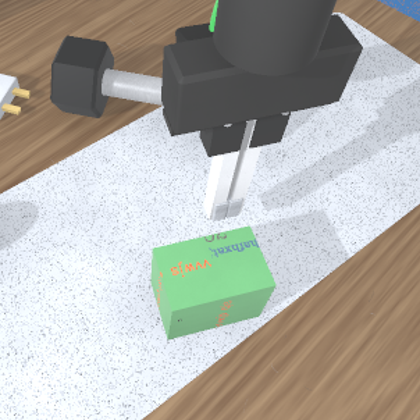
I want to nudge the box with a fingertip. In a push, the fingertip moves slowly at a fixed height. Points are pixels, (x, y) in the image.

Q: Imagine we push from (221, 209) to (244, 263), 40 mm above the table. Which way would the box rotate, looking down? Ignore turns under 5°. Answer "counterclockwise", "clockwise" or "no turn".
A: clockwise
